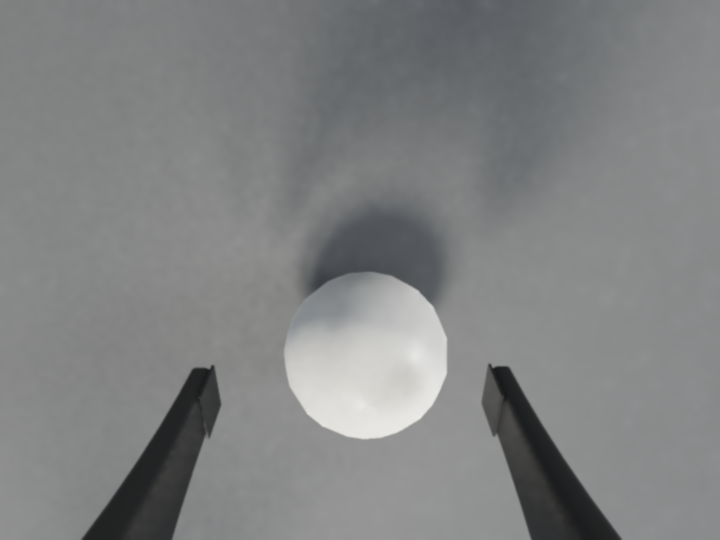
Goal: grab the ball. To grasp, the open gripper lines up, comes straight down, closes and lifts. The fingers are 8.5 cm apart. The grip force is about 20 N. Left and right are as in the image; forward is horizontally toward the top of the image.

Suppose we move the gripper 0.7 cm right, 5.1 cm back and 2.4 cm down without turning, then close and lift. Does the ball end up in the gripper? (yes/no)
no
